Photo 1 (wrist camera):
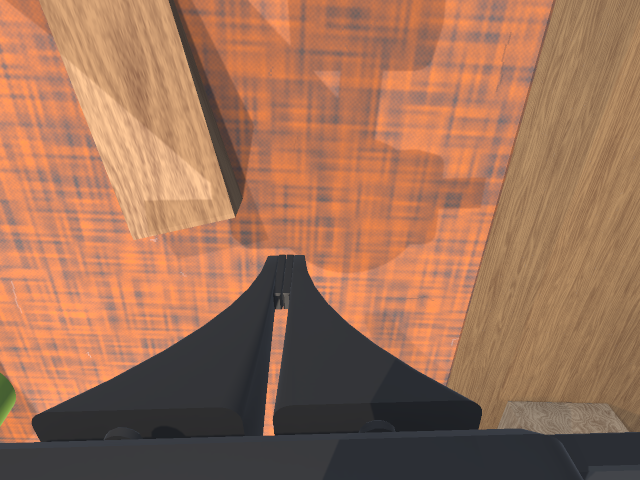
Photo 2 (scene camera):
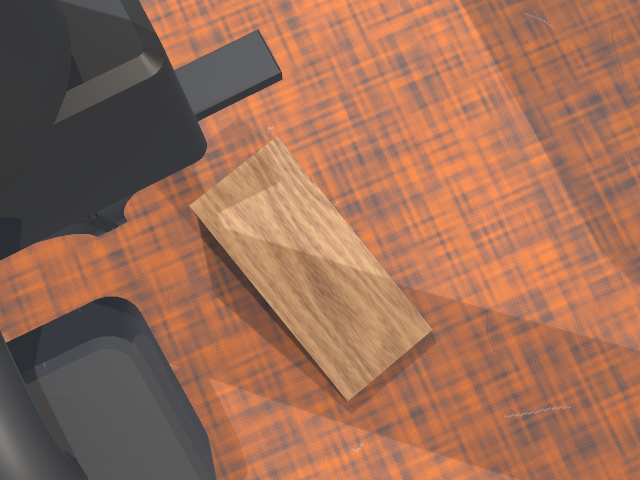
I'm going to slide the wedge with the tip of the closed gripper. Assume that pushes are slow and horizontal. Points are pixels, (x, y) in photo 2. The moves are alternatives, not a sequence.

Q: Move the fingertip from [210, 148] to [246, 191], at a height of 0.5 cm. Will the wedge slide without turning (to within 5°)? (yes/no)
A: yes

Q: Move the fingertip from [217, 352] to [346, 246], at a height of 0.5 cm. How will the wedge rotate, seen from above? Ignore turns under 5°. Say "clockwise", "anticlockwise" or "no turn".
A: anticlockwise

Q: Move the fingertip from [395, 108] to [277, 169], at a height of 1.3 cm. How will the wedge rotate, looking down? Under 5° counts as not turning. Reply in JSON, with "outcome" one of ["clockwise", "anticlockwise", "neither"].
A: {"outcome": "anticlockwise"}

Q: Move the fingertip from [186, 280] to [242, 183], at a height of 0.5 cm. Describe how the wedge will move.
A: It slides, and turns clockwise by about 30° (seen from above).

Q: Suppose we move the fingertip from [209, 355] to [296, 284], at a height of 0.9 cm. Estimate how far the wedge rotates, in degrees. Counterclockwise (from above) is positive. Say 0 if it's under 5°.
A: 18

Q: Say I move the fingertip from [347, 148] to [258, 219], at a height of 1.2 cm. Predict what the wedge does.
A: It slides, and turns counterclockwise by about 30° (seen from above).
